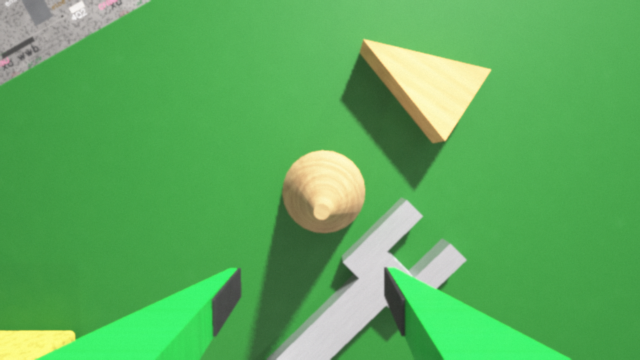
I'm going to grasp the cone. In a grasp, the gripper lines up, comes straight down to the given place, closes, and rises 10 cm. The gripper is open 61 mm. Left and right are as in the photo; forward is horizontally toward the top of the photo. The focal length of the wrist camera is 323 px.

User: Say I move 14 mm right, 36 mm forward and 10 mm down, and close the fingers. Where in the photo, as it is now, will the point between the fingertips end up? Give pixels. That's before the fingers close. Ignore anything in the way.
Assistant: (343, 196)

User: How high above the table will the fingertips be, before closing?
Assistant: 61 mm

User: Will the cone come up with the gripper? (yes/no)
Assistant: yes
